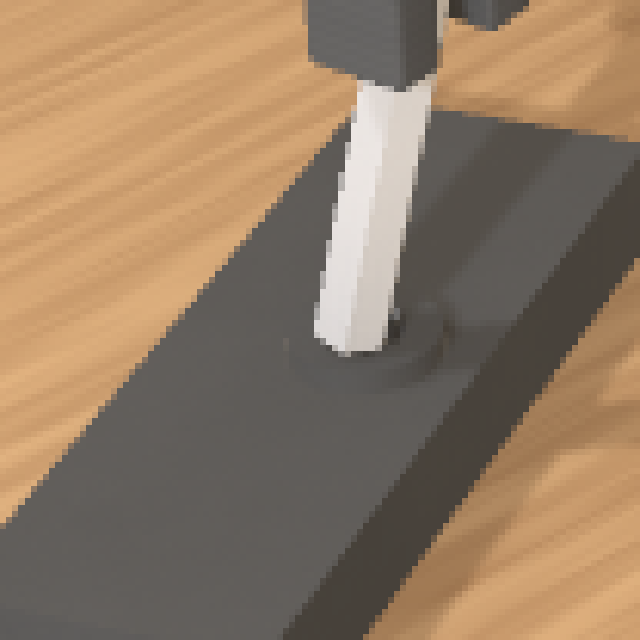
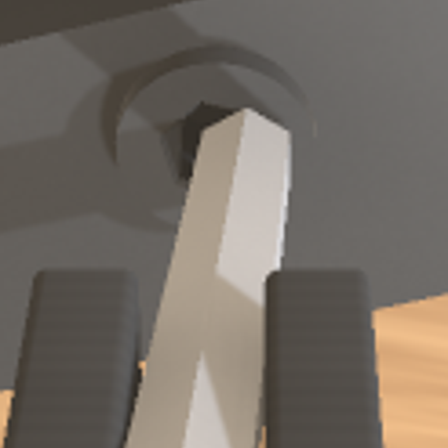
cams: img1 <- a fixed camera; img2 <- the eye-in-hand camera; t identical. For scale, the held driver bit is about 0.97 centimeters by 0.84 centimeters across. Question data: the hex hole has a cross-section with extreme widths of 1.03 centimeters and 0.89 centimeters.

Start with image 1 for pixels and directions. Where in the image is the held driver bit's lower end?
[349, 333]

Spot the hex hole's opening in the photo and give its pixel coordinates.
[363, 328]

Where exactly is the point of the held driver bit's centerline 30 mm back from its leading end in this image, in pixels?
[387, 136]

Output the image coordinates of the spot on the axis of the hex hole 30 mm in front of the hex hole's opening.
[349, 116]

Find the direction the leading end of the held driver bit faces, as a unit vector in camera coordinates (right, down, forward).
[-0.21, 0.81, 0.55]

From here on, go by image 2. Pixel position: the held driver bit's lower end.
[246, 153]

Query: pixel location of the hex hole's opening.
[215, 149]

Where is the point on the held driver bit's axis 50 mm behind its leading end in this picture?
[205, 391]

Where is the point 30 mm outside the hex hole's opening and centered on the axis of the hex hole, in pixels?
[206, 345]

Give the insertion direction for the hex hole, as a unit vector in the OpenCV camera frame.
[0.00, -0.37, 0.93]

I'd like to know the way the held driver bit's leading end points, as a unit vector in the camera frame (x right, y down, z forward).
[0.05, -0.15, 0.99]

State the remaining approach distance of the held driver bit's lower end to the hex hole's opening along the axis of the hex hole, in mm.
1.1 mm

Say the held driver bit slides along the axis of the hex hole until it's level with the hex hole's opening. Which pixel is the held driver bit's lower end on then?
[246, 147]

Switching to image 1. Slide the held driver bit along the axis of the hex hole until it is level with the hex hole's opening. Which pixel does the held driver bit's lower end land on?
[349, 340]

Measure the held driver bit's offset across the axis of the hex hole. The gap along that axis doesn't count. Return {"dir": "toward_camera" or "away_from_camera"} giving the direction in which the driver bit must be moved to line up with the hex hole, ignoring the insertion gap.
{"dir": "away_from_camera"}

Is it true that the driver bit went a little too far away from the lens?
No

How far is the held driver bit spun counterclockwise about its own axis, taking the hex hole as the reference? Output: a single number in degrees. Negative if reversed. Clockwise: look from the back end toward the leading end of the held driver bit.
-15.0

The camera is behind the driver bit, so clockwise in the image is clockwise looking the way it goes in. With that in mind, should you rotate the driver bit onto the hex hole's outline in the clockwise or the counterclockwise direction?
Rotate it in the counterclockwise direction.

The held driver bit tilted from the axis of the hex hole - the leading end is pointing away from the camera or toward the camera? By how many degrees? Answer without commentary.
away, 6.4 degrees

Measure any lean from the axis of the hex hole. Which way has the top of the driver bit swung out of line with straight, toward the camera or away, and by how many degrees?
Toward the camera, 6.4°

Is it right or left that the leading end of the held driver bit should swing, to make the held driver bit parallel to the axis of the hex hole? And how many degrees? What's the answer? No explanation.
right, 11.6 degrees

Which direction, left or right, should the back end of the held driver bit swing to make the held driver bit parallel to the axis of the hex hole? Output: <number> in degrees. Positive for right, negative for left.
-11.6
